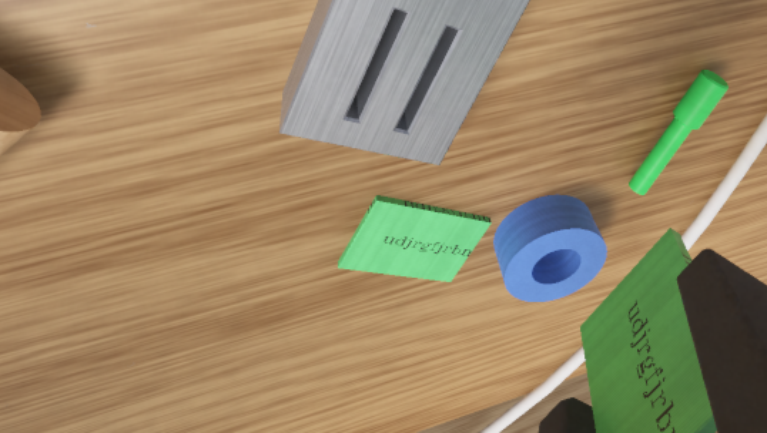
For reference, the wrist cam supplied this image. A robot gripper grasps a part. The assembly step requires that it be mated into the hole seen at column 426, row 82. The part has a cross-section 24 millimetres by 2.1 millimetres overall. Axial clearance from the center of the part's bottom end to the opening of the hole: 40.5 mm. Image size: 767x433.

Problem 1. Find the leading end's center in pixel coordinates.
(628, 280)
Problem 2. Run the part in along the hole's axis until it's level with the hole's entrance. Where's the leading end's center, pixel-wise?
(555, 132)
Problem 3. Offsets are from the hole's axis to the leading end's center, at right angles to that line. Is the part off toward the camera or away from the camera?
away from the camera
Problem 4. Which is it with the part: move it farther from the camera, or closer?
Move it closer to the camera, 24.3 mm.
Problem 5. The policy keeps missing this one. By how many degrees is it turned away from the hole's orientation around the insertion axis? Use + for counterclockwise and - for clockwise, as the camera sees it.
-10°
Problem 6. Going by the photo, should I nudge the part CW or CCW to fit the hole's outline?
Nudge it 10° CCW.
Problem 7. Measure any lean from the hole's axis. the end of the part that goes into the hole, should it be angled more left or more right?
left
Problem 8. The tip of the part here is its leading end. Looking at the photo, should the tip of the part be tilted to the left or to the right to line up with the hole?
To the left.
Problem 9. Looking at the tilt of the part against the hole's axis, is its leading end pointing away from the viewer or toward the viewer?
Away
